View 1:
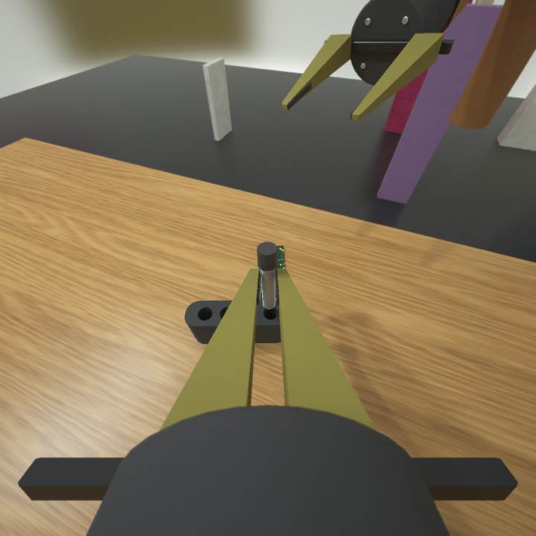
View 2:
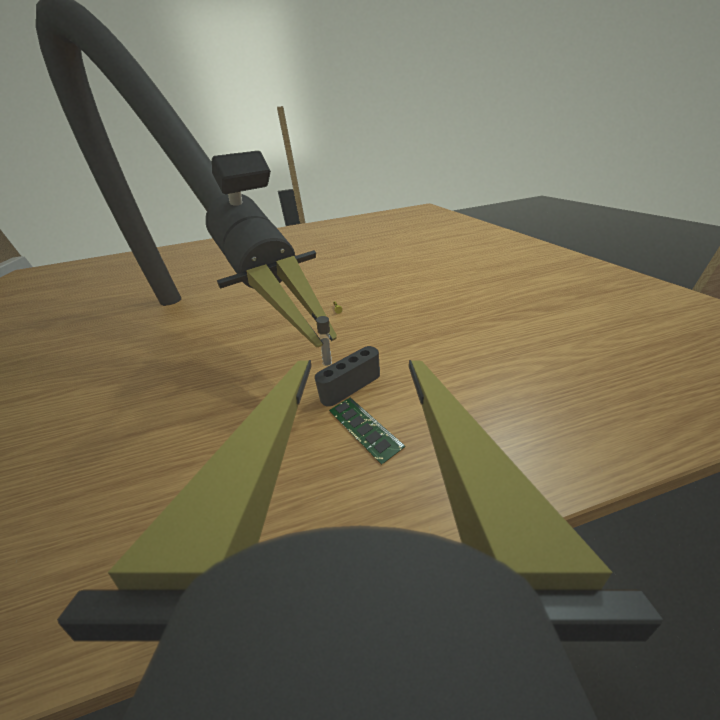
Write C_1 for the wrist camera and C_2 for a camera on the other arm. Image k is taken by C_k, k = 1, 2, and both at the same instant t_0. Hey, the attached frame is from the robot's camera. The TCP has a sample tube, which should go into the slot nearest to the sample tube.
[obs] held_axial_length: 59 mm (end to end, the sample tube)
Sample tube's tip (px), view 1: x=269, y=304
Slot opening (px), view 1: x=270, y=312
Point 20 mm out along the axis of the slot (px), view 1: x=270, y=300
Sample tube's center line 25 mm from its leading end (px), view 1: x=268, y=283
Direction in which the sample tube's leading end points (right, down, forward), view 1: [0.03, 0.70, 0.71]
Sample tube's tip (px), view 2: x=327, y=363
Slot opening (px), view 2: x=328, y=373
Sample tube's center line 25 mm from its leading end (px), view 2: x=325, y=346
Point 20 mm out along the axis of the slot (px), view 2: x=325, y=359
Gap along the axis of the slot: 14 mm
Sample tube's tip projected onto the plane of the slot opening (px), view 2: x=329, y=372
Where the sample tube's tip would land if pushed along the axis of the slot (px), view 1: x=269, y=312
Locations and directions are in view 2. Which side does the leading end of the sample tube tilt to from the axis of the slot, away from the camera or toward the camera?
Away
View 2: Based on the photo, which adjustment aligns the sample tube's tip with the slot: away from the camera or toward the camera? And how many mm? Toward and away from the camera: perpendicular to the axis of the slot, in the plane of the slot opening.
0 mm
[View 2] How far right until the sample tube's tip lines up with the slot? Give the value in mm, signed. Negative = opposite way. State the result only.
-1
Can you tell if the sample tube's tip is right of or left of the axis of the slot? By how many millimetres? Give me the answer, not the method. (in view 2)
1 mm right
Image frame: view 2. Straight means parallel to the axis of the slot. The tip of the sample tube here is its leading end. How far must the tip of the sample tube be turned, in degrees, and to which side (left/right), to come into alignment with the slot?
4 degrees, right
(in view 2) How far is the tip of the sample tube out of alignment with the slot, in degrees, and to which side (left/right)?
4 degrees, left
